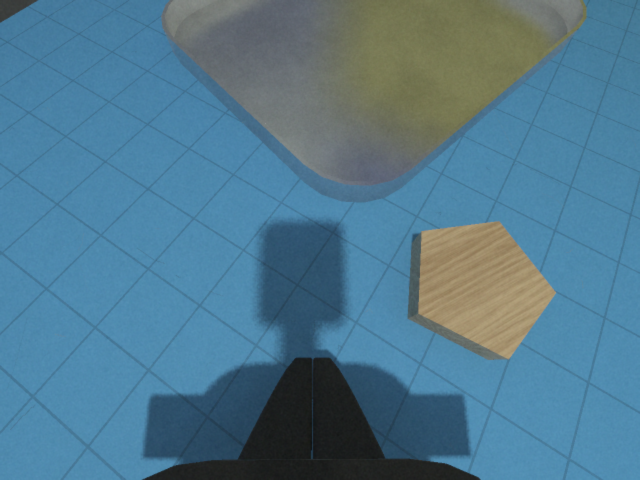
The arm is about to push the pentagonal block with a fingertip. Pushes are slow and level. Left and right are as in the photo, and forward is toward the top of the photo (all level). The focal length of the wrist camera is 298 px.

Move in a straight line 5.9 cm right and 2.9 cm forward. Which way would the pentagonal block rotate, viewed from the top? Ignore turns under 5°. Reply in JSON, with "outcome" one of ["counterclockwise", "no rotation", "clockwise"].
{"outcome": "no rotation"}

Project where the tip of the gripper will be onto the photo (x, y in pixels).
(440, 300)

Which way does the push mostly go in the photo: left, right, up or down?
right

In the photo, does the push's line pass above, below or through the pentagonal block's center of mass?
Through it
